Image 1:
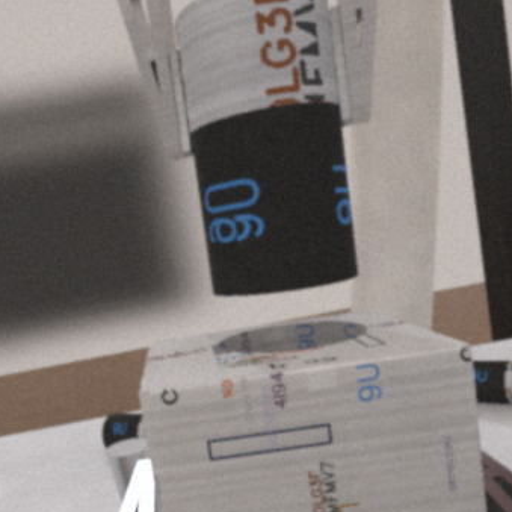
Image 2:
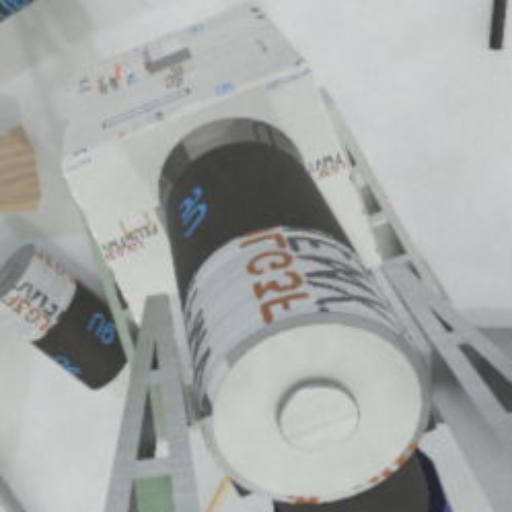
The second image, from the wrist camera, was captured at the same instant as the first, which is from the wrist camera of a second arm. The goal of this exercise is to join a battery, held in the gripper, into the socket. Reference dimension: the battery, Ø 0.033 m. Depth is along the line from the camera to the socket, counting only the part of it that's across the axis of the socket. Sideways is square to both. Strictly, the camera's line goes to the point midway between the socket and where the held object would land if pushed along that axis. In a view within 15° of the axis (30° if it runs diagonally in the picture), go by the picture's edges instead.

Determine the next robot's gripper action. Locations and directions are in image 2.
It's lined up and straight, so push it straight in.
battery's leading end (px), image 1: x=284, y=285
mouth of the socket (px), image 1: x=290, y=335
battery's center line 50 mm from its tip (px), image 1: x=255, y=61
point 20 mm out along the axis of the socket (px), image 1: x=279, y=250
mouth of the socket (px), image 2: x=233, y=187
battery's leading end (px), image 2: x=242, y=212
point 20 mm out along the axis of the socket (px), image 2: x=248, y=230
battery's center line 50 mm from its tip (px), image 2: x=298, y=363
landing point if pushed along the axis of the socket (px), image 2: x=233, y=187
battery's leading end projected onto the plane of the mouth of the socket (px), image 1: x=290, y=335
